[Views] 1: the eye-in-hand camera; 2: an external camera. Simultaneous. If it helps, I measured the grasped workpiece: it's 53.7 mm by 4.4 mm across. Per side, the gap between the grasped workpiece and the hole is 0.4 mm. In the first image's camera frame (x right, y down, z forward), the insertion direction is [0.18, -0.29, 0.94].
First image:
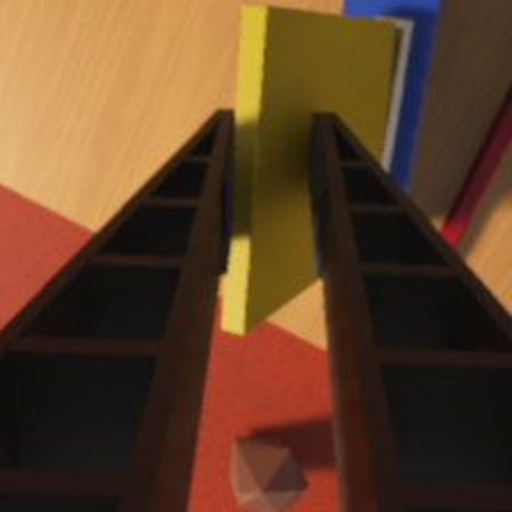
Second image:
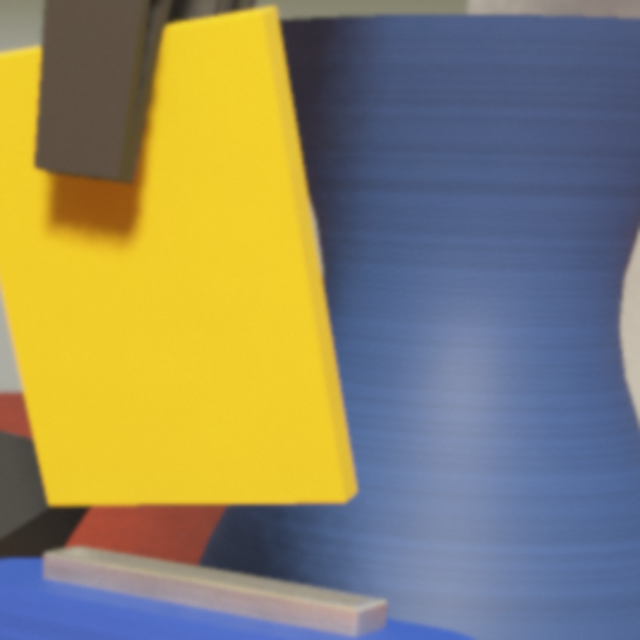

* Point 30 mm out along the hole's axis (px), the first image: (369, 164)
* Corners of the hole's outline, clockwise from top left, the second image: (60, 552), (79, 548), (368, 599), (351, 604)
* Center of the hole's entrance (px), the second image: (207, 574)
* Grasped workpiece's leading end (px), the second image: (196, 499)
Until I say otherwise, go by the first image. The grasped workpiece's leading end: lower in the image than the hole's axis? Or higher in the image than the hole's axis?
Higher
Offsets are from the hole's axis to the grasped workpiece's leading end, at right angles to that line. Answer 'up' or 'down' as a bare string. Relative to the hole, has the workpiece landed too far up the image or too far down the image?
up
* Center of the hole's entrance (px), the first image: (376, 131)
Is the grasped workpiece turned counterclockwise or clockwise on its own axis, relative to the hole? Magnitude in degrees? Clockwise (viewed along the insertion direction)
4° counterclockwise
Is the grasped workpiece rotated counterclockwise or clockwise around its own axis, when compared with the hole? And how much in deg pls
4° counterclockwise
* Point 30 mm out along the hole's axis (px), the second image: (217, 386)
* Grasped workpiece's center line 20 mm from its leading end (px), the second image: (172, 379)
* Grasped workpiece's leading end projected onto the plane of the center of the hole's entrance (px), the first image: (378, 121)
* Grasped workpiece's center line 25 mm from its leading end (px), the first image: (342, 143)
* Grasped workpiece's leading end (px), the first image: (376, 132)
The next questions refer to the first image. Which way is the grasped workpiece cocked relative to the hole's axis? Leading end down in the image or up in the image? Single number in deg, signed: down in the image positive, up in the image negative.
8
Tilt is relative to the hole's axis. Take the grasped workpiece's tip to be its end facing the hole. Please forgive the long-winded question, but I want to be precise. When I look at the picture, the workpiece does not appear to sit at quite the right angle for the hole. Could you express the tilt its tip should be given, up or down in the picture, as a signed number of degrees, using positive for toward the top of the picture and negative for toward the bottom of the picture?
+8°
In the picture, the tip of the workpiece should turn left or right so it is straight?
left
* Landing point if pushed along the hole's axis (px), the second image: (192, 572)
